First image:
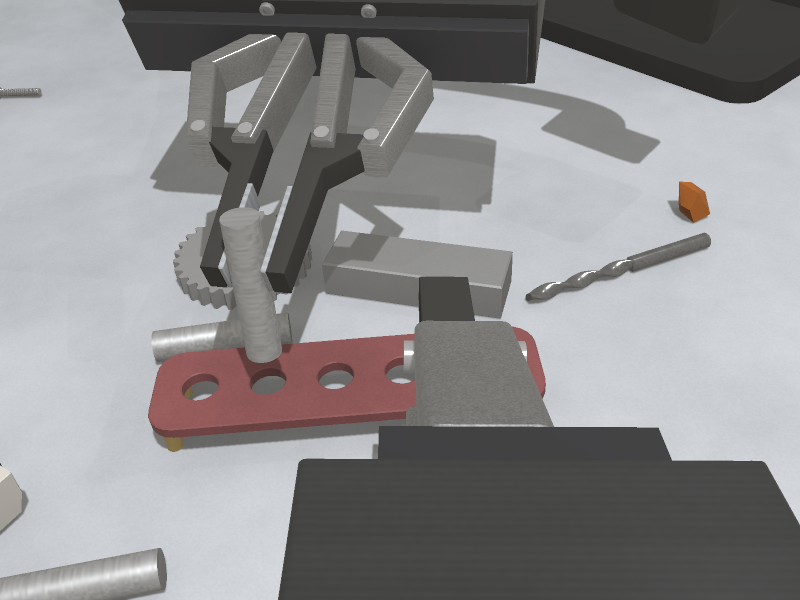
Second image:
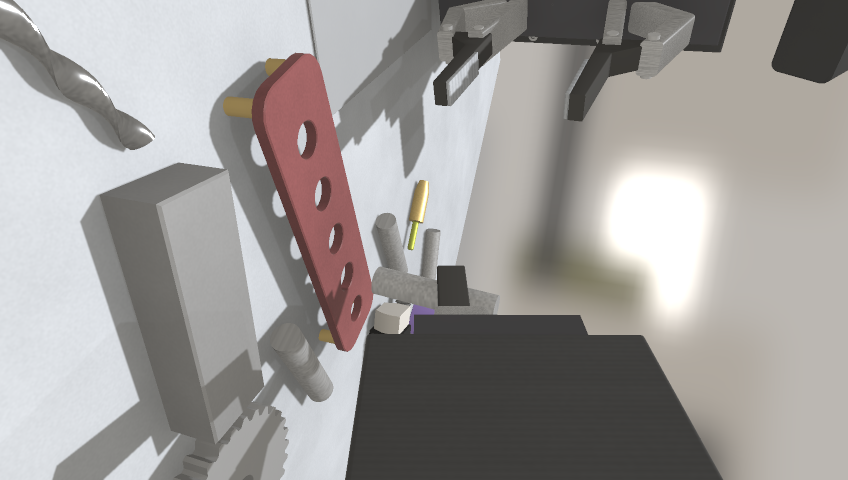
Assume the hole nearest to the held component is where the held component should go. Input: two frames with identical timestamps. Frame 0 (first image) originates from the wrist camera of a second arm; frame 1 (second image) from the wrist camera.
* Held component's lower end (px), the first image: (264, 351)
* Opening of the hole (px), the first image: (267, 380)
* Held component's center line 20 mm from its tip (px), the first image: (254, 296)
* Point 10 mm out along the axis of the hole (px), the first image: (262, 357)
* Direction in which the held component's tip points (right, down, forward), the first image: [0.05, 0.81, 0.59]
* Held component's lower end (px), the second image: (377, 280)
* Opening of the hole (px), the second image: (347, 276)
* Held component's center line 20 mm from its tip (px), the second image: (427, 292)
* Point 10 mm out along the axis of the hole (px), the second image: (371, 281)
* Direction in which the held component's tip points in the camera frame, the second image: [-0.93, -0.20, 0.31]
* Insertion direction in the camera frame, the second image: [-0.96, -0.16, 0.25]
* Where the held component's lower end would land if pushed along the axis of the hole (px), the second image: (347, 274)
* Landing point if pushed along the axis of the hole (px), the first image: (270, 380)

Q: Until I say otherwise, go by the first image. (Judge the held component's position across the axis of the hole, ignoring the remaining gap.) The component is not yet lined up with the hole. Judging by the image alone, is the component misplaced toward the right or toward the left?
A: Toward the right

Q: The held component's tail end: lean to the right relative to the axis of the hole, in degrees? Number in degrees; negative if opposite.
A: 2

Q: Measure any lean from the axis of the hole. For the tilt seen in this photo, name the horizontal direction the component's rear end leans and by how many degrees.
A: Right, 2°

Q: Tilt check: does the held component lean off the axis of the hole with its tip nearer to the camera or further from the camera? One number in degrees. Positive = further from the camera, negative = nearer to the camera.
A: -4
